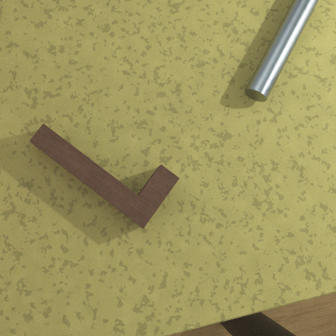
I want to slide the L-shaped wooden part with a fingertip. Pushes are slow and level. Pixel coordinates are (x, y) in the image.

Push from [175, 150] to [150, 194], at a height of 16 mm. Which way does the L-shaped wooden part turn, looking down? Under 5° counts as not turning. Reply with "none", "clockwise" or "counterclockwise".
clockwise
